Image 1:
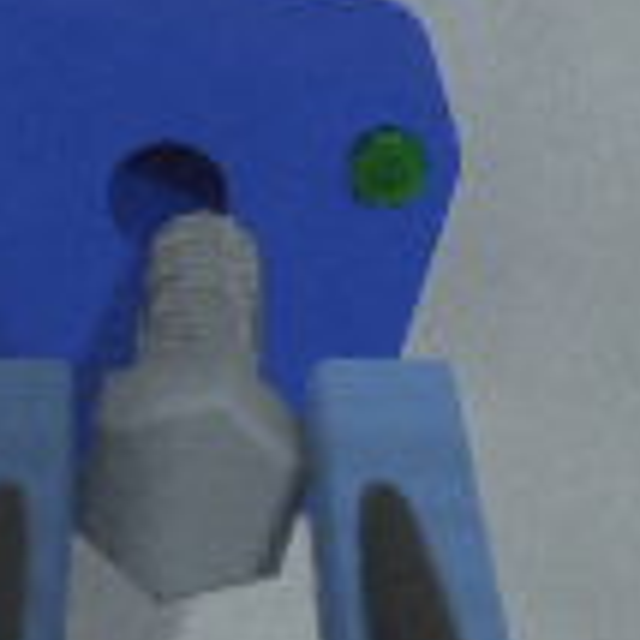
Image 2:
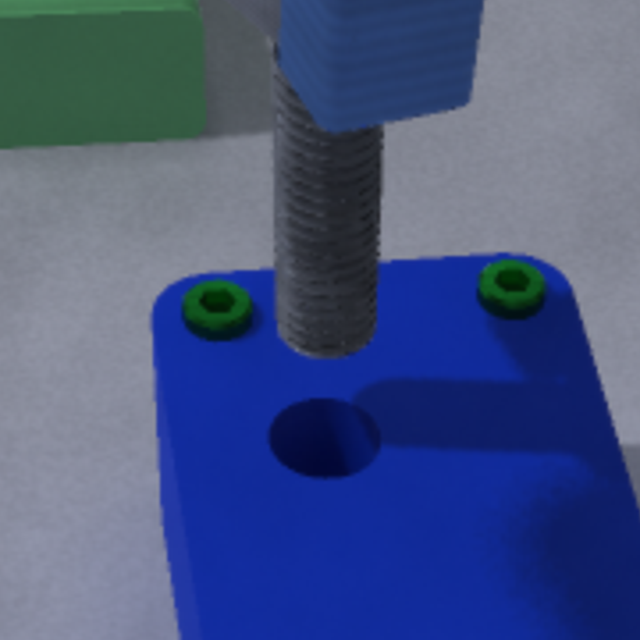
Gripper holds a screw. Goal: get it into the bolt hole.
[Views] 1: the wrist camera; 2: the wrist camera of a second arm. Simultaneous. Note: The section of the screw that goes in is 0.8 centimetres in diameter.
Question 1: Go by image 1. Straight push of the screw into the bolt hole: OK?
No. Shift the screw 3 mm to the left and 1 mm toward the viewer. Then slide it straight in.
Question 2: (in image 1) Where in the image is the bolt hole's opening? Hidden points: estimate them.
(168, 199)
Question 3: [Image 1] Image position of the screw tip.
(204, 262)
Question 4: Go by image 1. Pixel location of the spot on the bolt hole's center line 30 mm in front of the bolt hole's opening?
(165, 380)
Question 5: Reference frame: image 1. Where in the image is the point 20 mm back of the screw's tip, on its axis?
(196, 380)
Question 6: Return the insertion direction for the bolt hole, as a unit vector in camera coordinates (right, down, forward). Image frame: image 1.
[0.00, -0.39, 0.92]
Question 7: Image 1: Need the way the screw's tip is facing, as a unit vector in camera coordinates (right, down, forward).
[0.03, -0.36, 0.93]
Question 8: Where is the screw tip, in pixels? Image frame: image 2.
(326, 325)
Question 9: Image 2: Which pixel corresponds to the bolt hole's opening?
(324, 437)
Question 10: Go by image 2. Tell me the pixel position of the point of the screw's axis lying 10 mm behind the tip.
(327, 225)
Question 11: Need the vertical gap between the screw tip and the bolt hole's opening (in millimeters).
9
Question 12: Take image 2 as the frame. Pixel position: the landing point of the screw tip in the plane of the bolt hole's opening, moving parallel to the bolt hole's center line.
(323, 413)
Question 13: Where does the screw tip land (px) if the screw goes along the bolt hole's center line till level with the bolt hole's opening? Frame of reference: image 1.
(203, 211)
